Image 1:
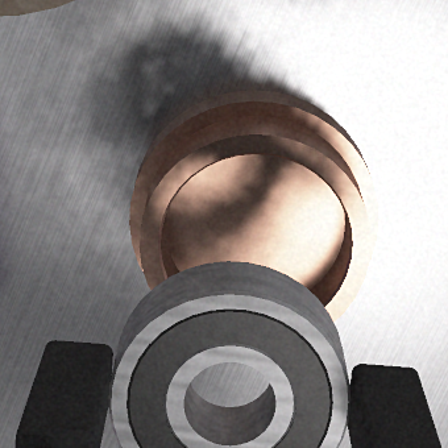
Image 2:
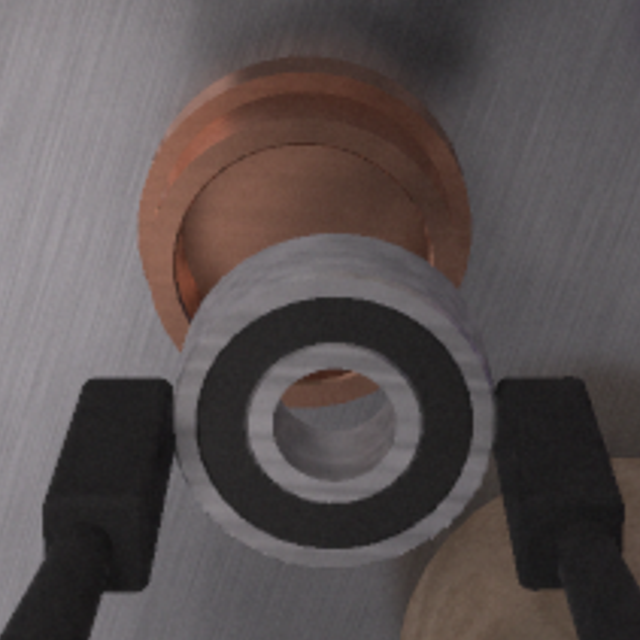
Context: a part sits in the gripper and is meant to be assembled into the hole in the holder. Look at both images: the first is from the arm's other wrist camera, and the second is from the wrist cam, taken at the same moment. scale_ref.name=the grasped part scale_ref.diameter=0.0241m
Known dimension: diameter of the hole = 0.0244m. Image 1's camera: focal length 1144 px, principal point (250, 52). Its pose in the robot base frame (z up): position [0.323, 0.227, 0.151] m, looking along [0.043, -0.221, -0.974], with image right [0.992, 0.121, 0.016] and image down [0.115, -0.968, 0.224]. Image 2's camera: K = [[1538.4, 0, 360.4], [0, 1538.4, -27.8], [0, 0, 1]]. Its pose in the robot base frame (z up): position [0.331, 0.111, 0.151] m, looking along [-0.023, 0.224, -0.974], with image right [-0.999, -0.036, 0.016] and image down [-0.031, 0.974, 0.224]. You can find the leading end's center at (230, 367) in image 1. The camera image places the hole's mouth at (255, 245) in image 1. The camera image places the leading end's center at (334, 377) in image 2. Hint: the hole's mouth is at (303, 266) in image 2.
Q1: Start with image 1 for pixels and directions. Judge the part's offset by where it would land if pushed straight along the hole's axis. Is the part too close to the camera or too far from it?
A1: Too far
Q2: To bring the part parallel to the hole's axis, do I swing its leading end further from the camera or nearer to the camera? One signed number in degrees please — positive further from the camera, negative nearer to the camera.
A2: 0
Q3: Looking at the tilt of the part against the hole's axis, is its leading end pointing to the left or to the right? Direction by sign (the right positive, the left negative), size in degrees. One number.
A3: 0
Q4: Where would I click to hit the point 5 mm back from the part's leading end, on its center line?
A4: (229, 392)
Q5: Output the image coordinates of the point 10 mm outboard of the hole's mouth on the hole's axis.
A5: (257, 278)
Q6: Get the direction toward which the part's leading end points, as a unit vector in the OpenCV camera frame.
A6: [-0.02, -0.22, 0.97]
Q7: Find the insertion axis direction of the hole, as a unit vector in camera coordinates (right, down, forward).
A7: [-0.02, -0.22, 0.97]
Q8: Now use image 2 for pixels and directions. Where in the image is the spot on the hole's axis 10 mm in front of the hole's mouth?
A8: (300, 312)
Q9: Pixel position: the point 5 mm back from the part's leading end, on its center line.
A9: (334, 409)
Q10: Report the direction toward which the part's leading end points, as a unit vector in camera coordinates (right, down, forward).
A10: [-0.02, -0.22, 0.97]
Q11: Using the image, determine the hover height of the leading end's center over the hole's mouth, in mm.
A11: 27.3
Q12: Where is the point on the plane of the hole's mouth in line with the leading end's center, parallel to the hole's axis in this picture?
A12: (334, 240)
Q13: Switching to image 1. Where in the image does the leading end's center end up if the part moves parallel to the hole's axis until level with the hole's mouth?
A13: (230, 263)
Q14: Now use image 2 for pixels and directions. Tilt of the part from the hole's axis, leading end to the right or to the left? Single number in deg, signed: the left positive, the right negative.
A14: 0
